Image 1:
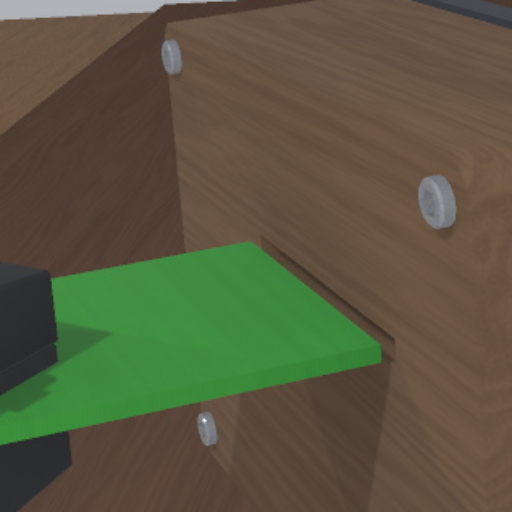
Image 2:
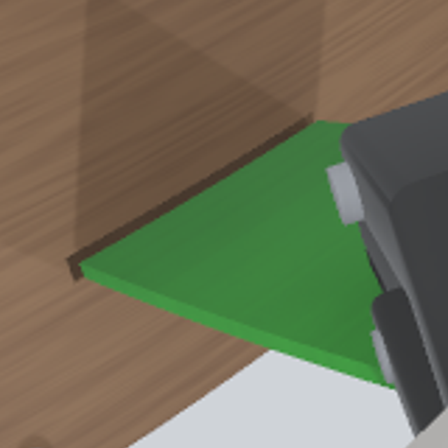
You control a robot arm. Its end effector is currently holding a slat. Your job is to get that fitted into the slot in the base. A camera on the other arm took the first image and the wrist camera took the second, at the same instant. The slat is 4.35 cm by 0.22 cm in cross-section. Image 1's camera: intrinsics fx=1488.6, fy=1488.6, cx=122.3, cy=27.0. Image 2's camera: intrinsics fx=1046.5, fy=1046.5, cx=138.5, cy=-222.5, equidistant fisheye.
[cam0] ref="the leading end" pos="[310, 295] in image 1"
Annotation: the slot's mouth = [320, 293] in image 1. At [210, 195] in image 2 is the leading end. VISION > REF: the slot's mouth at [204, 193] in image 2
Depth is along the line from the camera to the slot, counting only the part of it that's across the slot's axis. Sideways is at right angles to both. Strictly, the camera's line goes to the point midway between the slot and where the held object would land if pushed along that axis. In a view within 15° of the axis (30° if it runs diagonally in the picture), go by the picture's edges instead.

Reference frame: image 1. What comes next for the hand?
It's lined up and straight, so slide it straight in.
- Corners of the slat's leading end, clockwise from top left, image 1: [252, 240], [381, 344], [383, 362], [253, 255]
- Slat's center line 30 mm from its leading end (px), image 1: [93, 338]
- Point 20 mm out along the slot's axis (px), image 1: [177, 322]
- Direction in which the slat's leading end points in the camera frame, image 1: [0.96, -0.14, 0.25]
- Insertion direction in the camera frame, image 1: [0.96, -0.14, 0.25]
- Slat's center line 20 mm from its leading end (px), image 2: [314, 217]
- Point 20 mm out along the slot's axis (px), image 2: [306, 215]
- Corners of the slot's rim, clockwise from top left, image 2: [67, 258], [312, 113], [318, 134], [75, 281]
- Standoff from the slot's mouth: 0.0013 m
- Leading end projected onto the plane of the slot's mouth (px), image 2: [204, 193]
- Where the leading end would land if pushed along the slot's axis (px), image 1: [319, 293]
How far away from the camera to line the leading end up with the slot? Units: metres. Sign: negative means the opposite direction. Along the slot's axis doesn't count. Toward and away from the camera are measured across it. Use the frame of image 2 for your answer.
-0.0001
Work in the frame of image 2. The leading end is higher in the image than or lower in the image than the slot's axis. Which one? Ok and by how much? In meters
0.0000 m
